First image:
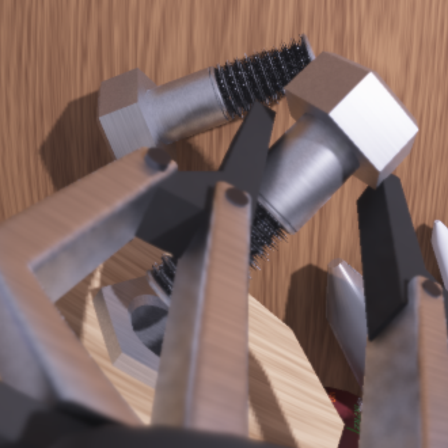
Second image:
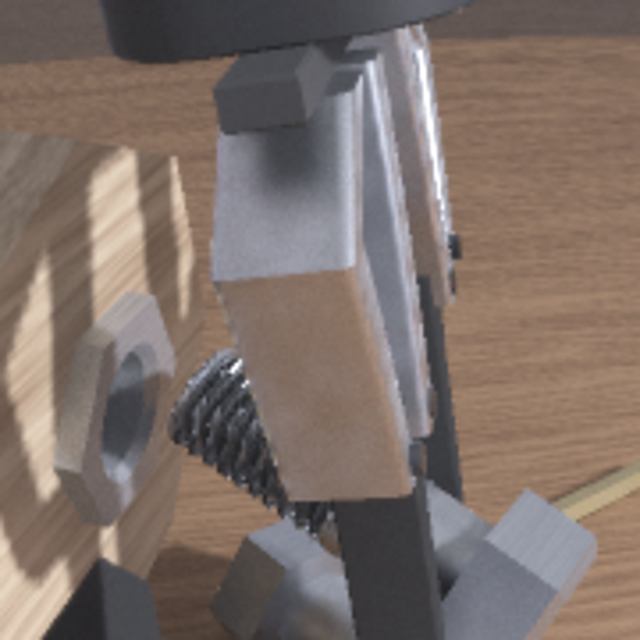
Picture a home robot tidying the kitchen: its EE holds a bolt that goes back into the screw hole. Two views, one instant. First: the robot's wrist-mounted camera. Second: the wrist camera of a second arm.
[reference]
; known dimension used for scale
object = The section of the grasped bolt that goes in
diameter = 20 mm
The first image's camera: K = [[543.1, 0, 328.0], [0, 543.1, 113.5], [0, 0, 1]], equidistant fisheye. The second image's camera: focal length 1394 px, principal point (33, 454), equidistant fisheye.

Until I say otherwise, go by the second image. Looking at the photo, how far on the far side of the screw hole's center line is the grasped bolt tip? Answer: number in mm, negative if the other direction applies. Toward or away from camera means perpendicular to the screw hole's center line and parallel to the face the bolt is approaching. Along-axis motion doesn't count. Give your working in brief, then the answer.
The second image: tip at (200, 392), screw hole at (131, 413)
The first image: tip at (172, 300), screw hole at (170, 330)
Let g be the gap along the axis, d the offset away from the second image's camera, and s the offset downward in the second image
s ≈ -6.0 mm
In the second image it looks 10.9 mm out along the axis: 0.94 g + 0.35 d = 10.9
In the first image it looks -3.9 mm across the axis (right is positive): -0.96 d + 0.29 s = -3.9
Solving: g = 10.8 mm, d = 2.3 mm
Final answer: 2.3
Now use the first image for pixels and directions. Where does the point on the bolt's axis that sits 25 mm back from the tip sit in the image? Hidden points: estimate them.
(244, 229)
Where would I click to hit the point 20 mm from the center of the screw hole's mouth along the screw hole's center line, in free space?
(211, 278)
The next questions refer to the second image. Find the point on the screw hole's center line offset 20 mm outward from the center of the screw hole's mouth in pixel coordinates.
(238, 436)
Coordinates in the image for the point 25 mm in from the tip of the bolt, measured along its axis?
(316, 473)
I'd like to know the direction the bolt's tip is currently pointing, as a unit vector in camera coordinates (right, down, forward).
[-0.75, -0.56, 0.36]
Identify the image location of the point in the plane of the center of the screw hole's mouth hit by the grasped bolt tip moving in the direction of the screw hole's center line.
(143, 380)
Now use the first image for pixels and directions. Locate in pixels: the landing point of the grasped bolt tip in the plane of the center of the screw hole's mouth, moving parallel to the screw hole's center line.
(151, 328)
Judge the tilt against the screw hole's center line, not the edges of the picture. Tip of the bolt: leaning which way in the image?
Left
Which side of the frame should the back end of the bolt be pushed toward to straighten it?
Left
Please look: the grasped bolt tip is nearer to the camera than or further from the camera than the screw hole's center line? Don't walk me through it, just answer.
Nearer
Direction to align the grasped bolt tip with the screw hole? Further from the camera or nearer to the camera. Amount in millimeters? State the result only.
5.0 mm further
